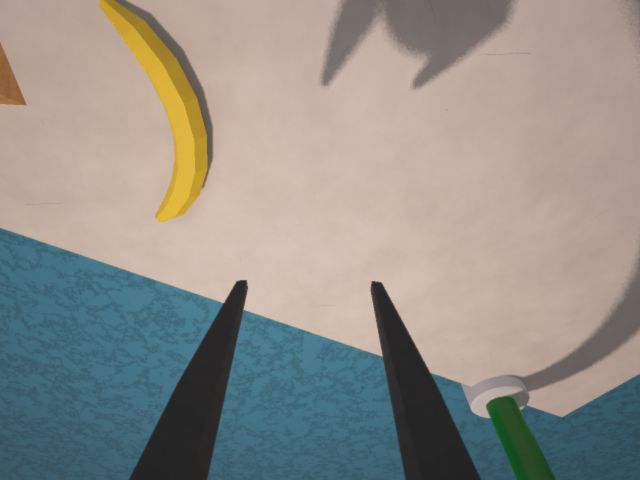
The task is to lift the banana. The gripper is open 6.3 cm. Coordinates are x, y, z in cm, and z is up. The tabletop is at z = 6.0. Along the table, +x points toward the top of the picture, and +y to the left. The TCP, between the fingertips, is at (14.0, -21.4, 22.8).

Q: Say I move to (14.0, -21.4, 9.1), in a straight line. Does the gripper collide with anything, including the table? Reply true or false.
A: false

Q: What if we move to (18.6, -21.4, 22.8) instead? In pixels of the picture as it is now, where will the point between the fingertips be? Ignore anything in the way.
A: (307, 205)

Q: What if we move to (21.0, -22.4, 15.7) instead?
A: (326, 108)

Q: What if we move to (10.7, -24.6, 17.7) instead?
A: (356, 270)

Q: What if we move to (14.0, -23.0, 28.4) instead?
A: (351, 387)
